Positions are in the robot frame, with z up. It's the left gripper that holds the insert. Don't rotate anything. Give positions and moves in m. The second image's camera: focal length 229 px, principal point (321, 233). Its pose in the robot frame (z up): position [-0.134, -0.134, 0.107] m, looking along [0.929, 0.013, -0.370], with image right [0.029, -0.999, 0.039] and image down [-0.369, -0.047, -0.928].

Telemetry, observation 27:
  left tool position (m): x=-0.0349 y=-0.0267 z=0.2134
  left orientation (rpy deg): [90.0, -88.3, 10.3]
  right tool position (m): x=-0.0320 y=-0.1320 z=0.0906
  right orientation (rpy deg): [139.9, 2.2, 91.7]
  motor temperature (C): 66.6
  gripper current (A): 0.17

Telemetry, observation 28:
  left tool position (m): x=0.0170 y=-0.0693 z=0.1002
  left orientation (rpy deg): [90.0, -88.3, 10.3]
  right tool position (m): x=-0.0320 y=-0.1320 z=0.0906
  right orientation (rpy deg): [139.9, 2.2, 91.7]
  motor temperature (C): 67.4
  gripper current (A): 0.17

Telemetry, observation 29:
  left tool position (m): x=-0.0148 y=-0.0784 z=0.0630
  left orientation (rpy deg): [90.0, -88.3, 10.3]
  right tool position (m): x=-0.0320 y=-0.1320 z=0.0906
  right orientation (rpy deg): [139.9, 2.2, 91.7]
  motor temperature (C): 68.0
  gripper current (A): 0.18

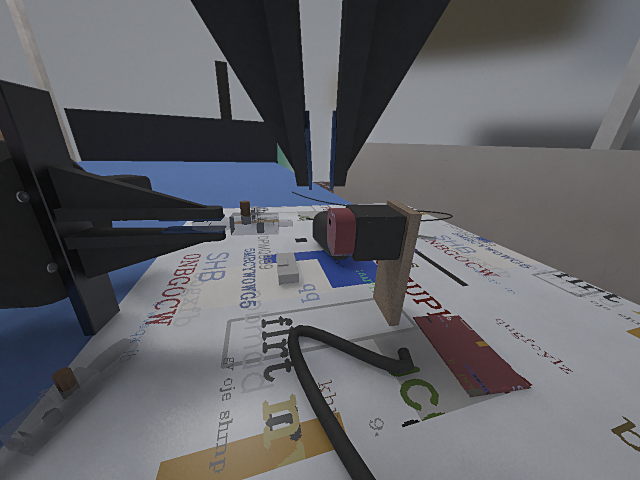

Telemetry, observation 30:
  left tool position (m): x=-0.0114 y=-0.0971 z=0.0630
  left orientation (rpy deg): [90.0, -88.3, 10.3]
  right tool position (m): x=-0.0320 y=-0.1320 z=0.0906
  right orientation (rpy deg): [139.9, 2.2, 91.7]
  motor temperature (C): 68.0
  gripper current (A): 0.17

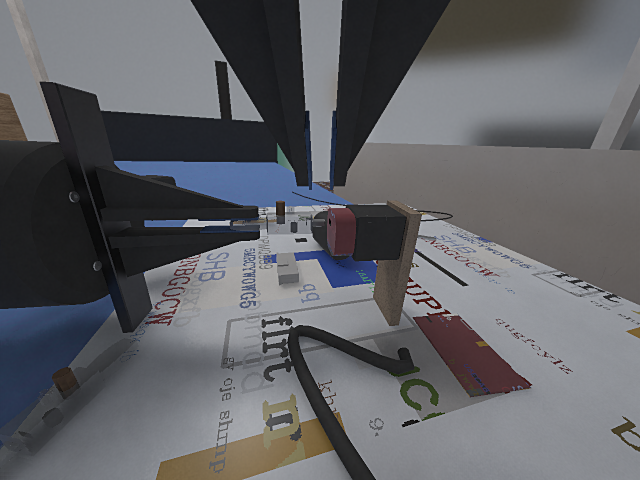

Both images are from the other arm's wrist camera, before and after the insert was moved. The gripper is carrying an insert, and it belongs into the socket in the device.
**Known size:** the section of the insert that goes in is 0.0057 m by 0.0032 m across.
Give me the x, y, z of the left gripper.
x=-0.0114 y=-0.0971 z=0.0630
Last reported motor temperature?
68.0 C
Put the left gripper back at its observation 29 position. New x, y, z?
x=-0.0148 y=-0.0784 z=0.0630
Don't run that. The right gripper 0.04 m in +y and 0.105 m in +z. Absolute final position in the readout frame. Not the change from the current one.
x=-0.0320 y=-0.0920 z=0.1956
